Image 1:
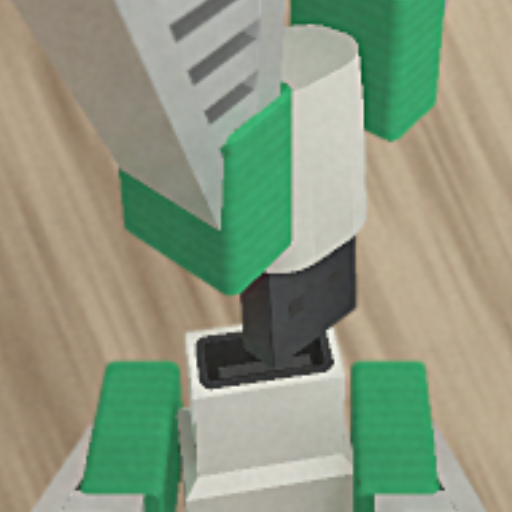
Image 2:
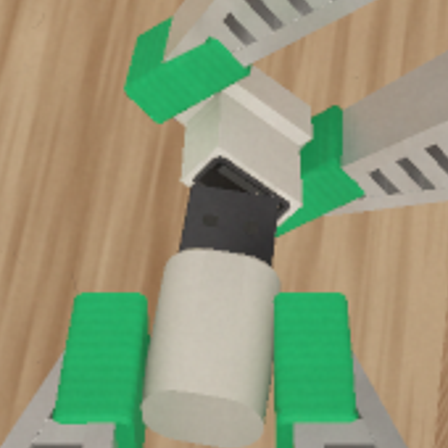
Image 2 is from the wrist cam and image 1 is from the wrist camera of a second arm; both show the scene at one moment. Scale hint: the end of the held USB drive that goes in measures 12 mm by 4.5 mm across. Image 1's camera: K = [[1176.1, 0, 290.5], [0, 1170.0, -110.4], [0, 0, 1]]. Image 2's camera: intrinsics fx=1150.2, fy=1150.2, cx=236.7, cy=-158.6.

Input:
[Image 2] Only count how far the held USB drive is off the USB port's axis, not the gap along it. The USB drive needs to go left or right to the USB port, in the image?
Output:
Right

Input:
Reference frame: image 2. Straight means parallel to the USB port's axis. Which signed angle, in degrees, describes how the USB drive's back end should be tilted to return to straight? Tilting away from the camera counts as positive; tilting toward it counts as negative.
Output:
-8°

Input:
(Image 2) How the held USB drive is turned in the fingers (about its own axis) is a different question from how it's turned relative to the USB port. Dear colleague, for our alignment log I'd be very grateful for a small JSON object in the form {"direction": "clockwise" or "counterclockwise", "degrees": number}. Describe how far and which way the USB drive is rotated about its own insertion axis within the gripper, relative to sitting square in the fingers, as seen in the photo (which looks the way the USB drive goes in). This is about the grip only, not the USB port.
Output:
{"direction": "clockwise", "degrees": 7}

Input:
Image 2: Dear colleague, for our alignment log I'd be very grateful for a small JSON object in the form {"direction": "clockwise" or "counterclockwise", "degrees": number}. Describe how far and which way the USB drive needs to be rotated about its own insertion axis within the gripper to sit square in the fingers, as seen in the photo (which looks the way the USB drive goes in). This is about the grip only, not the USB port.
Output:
{"direction": "counterclockwise", "degrees": 7}

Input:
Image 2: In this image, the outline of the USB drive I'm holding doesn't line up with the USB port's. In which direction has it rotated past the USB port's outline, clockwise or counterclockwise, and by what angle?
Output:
Counterclockwise, 34°.

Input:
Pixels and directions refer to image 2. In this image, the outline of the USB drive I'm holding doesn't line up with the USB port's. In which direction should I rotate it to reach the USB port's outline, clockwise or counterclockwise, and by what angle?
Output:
Clockwise, 34°.

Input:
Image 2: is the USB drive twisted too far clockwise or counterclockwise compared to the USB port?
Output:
counterclockwise

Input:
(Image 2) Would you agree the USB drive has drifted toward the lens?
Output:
Yes

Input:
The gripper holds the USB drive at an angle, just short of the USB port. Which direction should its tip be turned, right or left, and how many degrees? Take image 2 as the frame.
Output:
Left, 6 degrees
